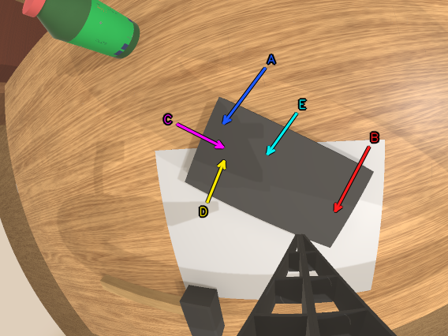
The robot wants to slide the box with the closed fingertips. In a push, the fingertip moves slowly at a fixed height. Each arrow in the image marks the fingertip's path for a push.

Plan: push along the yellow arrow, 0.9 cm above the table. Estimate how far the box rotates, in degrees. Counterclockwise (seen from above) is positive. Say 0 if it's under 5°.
-20
